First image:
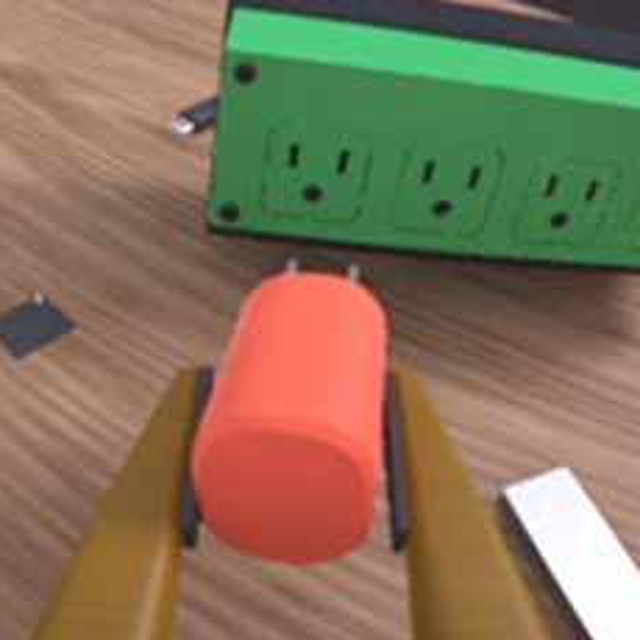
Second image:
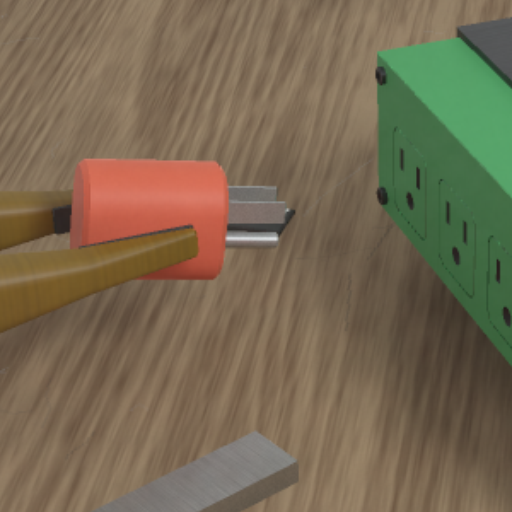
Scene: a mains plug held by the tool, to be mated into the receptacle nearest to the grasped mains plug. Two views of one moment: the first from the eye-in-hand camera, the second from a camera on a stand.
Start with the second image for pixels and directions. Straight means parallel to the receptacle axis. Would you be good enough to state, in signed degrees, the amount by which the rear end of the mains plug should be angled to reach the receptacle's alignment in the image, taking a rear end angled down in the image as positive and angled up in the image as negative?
+11.9°
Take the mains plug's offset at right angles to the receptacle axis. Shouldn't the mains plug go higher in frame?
Yes
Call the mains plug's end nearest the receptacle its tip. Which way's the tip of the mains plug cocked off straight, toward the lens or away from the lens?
Toward
